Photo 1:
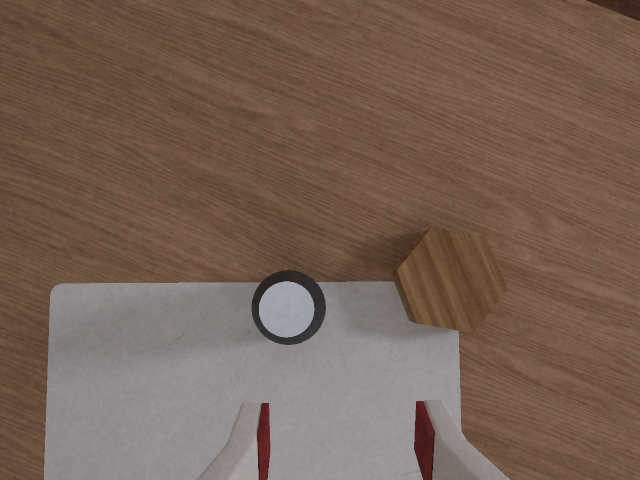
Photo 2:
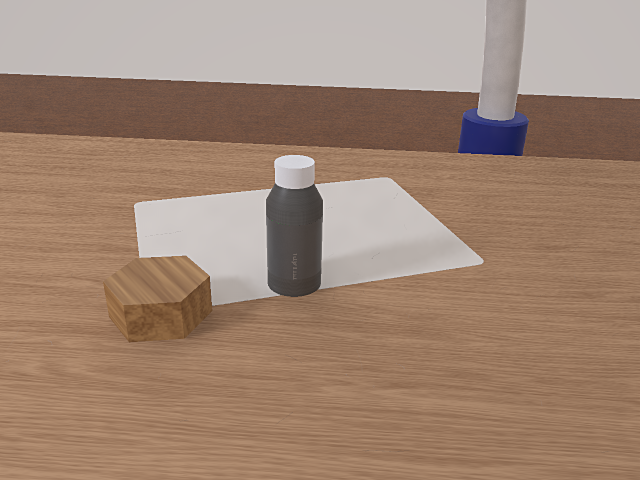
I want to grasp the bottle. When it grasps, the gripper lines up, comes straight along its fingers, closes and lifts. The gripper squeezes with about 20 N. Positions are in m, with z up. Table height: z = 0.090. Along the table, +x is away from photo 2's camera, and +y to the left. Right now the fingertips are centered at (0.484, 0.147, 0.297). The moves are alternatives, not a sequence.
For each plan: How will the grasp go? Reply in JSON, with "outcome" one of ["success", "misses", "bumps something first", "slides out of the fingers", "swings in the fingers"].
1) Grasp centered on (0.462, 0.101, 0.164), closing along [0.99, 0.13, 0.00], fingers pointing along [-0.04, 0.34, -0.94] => {"outcome": "slides out of the fingers"}
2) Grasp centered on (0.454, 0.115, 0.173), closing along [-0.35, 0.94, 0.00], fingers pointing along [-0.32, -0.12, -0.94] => {"outcome": "success"}
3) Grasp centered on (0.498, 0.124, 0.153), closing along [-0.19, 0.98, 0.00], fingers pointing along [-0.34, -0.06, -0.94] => {"outcome": "misses"}
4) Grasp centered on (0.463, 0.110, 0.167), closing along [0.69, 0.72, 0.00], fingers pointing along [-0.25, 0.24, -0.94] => {"outcome": "success"}
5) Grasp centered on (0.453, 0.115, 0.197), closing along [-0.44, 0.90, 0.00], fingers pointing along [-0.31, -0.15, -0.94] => {"outcome": "misses"}
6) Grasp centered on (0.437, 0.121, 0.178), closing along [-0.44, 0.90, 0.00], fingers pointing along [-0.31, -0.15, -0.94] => {"outcome": "bumps something first"}
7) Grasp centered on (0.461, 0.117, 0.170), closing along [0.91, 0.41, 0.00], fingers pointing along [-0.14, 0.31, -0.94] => {"outcome": "success"}
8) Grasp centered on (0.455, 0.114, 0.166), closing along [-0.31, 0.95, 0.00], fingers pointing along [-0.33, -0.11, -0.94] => {"outcome": "success"}
